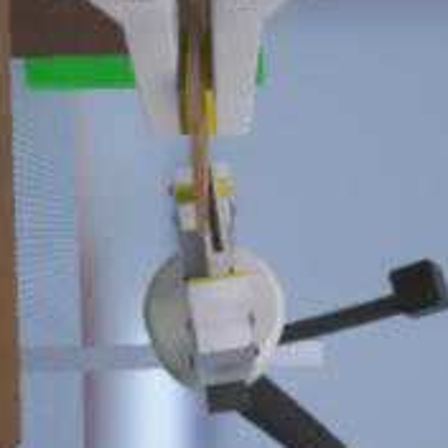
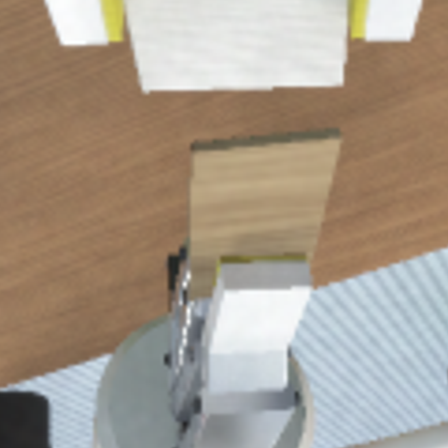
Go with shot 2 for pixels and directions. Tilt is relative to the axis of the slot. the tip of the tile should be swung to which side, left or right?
left

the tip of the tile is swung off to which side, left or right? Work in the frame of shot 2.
right

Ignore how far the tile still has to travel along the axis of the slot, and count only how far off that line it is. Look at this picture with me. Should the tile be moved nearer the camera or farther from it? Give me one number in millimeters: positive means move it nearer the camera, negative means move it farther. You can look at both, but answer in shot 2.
+2.8 mm

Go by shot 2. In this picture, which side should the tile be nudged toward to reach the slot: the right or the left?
It should be nudged toward the left.

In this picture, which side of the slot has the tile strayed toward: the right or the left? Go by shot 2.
It has strayed toward the right.

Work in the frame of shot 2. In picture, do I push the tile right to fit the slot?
No
